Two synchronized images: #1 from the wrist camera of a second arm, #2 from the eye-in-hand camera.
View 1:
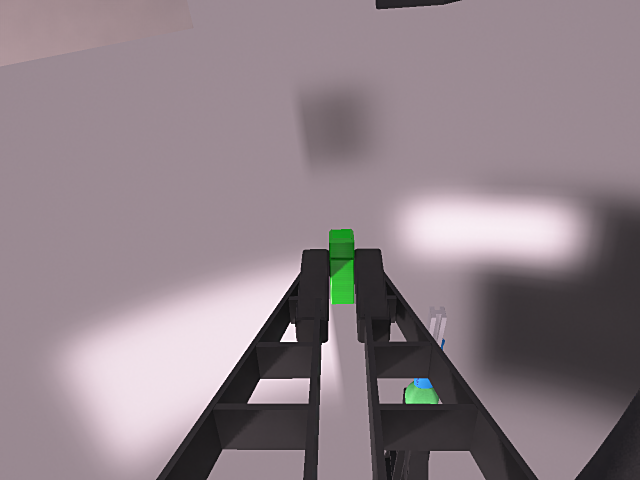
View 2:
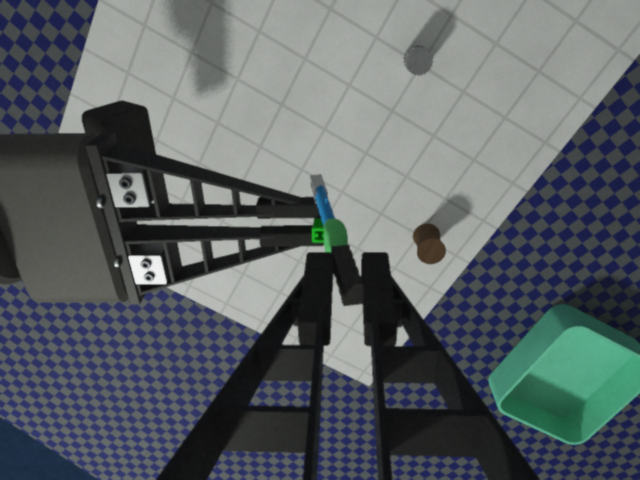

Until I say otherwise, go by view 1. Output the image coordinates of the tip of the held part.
(438, 311)

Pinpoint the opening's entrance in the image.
(342, 297)

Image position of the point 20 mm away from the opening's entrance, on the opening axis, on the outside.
(343, 343)

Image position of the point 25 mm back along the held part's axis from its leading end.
(429, 356)

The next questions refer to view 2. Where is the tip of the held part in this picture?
(315, 179)

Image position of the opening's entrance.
(320, 235)

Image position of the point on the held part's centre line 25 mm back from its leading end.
(324, 205)

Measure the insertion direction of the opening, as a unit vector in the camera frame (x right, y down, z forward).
[0.06, -0.51, 0.86]

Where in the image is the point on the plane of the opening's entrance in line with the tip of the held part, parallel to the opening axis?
(316, 174)

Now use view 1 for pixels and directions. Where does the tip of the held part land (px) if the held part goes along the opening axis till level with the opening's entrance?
(439, 297)

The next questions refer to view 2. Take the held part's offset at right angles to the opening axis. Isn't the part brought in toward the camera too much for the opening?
Yes

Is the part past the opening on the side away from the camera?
No

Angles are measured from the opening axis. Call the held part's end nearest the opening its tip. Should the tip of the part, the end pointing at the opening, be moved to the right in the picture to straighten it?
Yes

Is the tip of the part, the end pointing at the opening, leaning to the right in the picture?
No

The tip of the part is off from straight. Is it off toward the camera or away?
away

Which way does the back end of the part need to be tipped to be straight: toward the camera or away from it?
The back end needs to be tipped away from the camera.

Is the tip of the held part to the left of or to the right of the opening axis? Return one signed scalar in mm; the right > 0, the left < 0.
-5.8
